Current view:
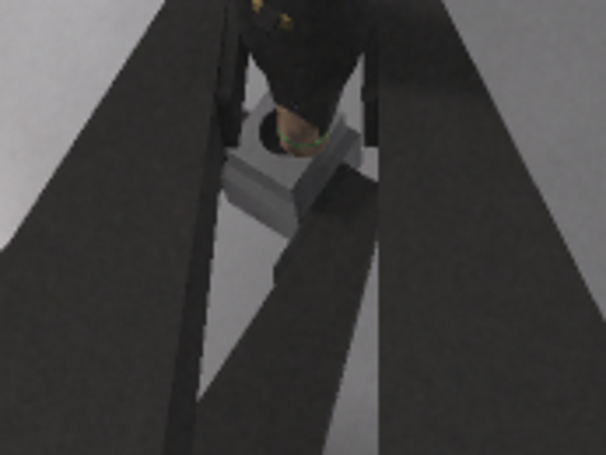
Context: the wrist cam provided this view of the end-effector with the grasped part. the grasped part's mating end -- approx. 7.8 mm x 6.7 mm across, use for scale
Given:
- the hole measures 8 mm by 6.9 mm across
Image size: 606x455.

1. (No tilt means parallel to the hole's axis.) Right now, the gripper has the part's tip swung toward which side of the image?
Left

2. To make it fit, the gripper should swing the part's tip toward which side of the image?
Right

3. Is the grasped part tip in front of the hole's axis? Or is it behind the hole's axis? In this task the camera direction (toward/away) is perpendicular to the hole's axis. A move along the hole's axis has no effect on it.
In front
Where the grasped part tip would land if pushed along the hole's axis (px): (308, 155)
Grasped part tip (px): (304, 135)
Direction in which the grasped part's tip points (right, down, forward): [-0.05, 0.49, 0.87]
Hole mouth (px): (284, 130)
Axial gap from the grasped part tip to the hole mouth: 7.5 mm

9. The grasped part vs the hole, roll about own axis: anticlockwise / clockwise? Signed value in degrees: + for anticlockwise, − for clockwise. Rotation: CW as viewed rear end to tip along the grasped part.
1
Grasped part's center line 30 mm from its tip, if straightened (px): (287, 39)
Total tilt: 3°
